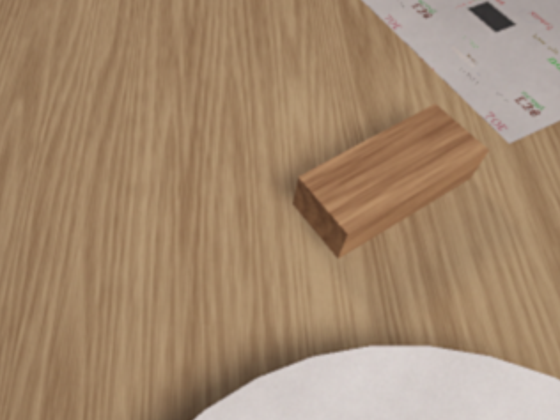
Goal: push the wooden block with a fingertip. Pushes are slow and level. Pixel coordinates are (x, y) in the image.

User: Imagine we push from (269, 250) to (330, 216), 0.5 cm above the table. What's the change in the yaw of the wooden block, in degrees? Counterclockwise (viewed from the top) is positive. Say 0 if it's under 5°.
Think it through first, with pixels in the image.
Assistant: In the image, it goes mostly right.
The center of mass is at (388, 177). Projected to the push's height, it's at (385, 186).
The push's line passes through the center of mass.
Pushing right, through the center of mass, slides it with almost no turn.
Answer: 0
